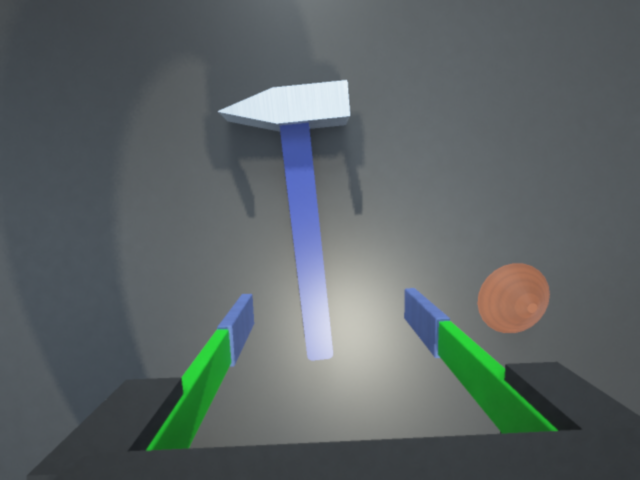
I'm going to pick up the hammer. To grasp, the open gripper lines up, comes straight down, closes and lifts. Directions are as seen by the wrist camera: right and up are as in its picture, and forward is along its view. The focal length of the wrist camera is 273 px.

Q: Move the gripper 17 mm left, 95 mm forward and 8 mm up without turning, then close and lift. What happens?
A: It swings in the fingers, since they grip too far from its center of mass.

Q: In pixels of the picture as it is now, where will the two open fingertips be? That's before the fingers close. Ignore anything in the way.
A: (260, 274) and (355, 271)

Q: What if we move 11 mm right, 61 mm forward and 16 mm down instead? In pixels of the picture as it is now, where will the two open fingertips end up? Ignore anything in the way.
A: (285, 310) and (394, 306)

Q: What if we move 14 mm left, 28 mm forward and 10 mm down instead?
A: (243, 312) and (372, 308)

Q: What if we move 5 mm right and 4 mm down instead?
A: (261, 315) and (412, 310)

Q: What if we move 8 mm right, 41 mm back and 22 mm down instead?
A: (249, 383) and (450, 374)

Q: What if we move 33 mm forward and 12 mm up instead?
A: (264, 281) and (390, 276)

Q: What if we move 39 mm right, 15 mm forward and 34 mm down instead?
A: (320, 355) and (457, 349)

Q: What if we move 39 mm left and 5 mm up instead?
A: (188, 301) and (339, 296)

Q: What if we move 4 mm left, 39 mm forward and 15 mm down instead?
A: (260, 315) and (381, 311)
